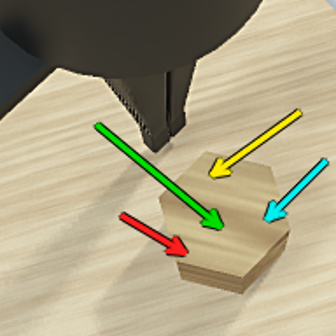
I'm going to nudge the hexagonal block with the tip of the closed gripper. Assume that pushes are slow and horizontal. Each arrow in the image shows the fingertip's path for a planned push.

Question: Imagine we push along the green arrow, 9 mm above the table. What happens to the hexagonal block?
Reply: It slides along with almost no turn.
